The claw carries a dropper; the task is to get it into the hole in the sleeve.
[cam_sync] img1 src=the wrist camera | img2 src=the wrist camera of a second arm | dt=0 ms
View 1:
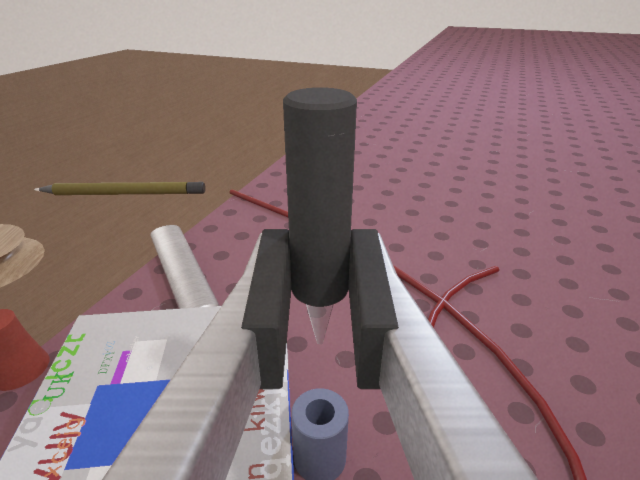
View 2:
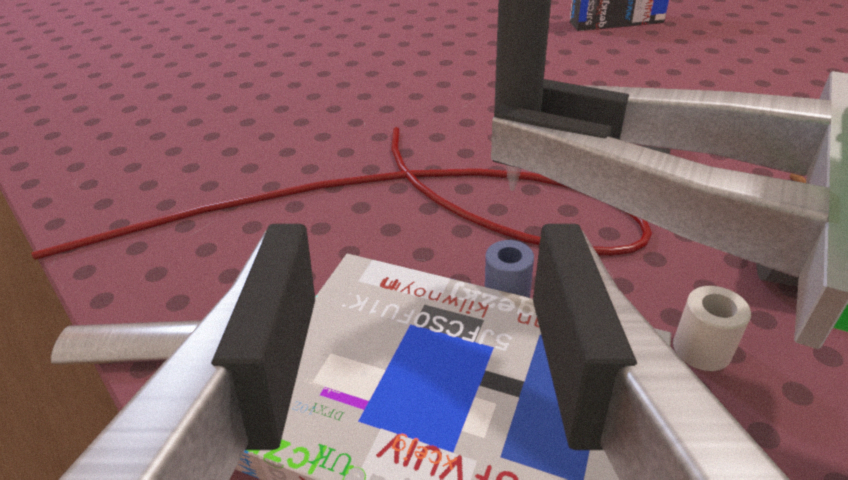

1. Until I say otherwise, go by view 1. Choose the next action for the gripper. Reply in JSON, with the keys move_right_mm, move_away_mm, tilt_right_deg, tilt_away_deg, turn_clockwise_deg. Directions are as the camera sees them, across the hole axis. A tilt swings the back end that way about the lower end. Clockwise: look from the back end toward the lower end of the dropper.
{"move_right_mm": 0.0, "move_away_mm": -0.8, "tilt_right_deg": 0, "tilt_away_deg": 0, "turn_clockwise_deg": 0}

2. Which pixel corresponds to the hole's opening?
(320,411)

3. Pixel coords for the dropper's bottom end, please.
(319,342)

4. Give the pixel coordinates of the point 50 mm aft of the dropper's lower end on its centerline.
(319,208)

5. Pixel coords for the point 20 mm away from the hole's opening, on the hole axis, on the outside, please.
(320,375)

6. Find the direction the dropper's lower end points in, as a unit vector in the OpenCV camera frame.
[0.00, 0.84, 0.54]

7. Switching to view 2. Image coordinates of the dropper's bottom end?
(512,189)

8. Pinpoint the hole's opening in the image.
(509,255)

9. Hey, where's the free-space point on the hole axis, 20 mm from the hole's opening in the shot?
(512,220)

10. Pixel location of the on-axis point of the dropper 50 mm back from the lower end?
(519,74)

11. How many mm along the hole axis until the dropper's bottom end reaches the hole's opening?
35.7 mm

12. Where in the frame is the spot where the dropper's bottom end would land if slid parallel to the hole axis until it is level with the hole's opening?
(508,254)

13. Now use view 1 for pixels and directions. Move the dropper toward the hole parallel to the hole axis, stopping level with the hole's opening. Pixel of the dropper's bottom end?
(319,409)
